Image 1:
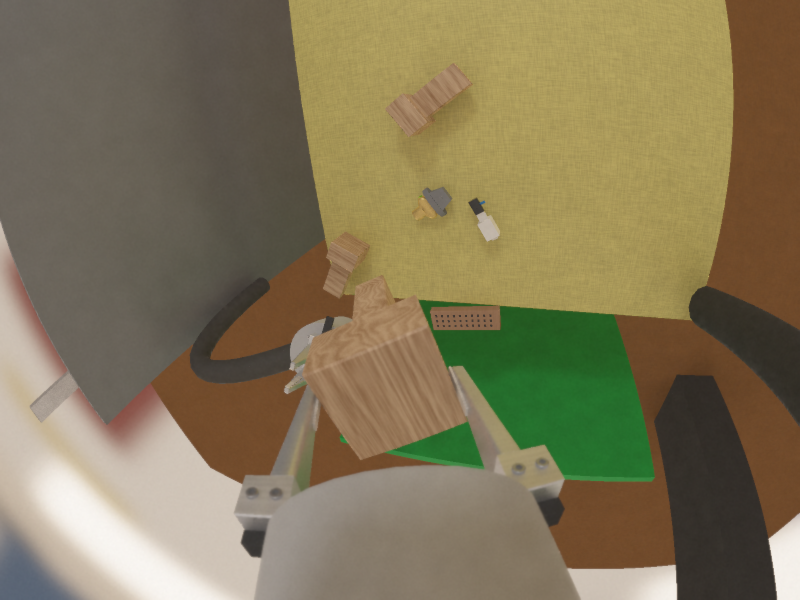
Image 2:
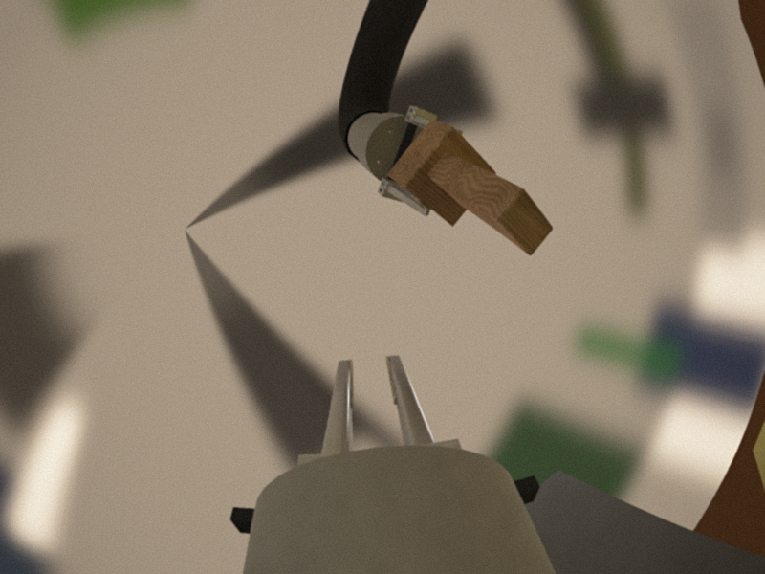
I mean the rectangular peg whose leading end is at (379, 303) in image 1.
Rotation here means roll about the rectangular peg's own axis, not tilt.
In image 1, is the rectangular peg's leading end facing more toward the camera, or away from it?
Away
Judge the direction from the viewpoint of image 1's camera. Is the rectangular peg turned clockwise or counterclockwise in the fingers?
Counterclockwise
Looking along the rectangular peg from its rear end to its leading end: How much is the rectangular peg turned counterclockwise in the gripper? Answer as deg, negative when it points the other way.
18.8
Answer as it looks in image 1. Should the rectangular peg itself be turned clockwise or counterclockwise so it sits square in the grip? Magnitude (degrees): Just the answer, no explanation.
Clockwise, 18.8°
